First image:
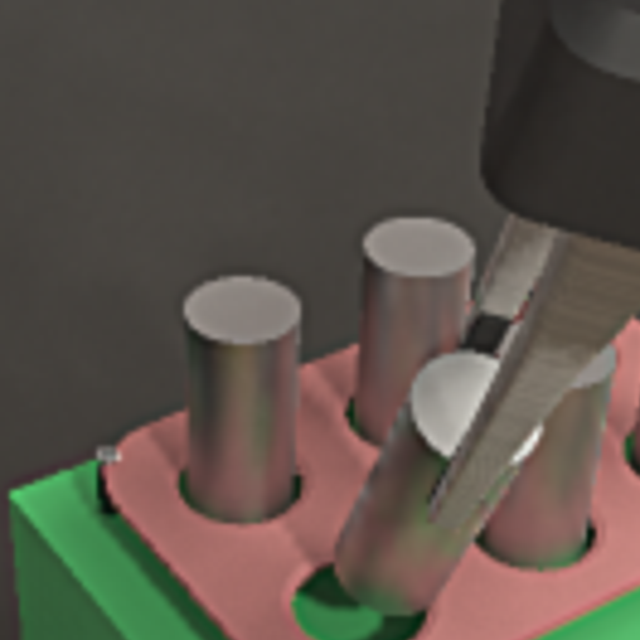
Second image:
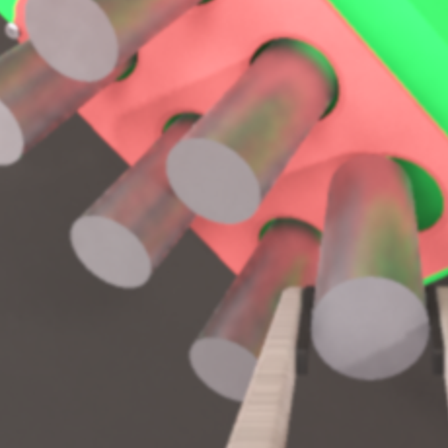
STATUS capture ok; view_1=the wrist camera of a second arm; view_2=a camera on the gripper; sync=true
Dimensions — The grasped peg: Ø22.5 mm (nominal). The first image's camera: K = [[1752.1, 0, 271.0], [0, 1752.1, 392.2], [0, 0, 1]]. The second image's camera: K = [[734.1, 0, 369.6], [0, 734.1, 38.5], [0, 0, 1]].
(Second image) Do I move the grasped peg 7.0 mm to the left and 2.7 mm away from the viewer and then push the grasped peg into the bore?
Not yet. That move goes the wrong way. Tilt the grasped peg's back end 12 deg to the left and 19 deg away from the viewer, pivoting on its leading end. Move the grasped peg 7.0 mm to the right and 2.7 mm away from the viewer. Then push it straight in.
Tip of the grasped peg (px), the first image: (390, 562)
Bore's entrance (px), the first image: (360, 601)
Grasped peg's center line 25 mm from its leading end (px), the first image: (424, 500)
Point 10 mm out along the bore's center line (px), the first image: (362, 563)
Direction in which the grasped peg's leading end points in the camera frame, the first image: [-0.19, 0.53, 0.83]
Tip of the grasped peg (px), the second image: (370, 193)
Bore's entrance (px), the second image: (396, 198)
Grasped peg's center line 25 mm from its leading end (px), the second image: (370, 242)
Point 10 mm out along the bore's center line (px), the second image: (385, 222)
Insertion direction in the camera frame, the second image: [0.31, -0.44, 0.84]
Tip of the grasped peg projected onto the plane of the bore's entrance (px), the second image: (376, 180)
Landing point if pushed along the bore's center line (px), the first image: (388, 584)
